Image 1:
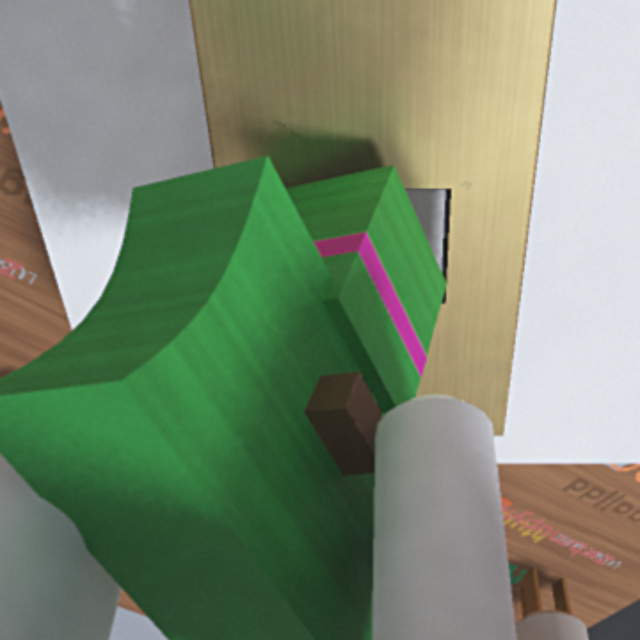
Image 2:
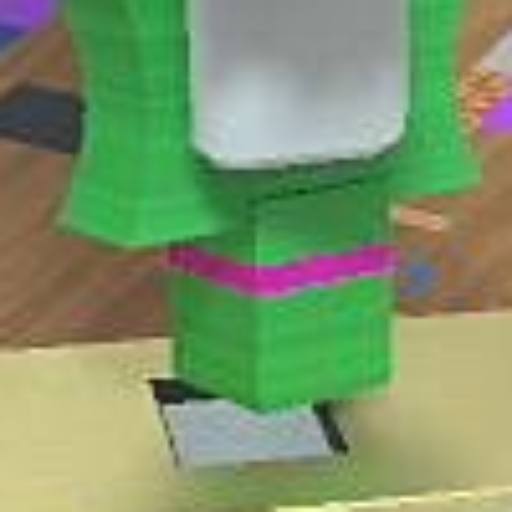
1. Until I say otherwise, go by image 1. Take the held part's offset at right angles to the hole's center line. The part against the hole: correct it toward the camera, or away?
away

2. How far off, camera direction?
4.5 mm too close to the camera.

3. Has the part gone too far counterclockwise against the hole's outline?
Yes

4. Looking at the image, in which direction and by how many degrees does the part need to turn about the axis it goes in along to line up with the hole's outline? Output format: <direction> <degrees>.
clockwise 22

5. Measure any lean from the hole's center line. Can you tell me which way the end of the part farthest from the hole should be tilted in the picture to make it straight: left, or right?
Right

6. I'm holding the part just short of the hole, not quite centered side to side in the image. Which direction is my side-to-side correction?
Rightward.

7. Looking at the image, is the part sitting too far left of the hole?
Yes

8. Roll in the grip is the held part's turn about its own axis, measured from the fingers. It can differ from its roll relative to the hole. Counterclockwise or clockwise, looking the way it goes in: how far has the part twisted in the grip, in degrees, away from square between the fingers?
counterclockwise, 22 degrees

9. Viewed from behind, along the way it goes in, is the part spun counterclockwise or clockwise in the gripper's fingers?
counterclockwise

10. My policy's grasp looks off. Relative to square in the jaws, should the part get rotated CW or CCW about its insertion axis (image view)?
CW
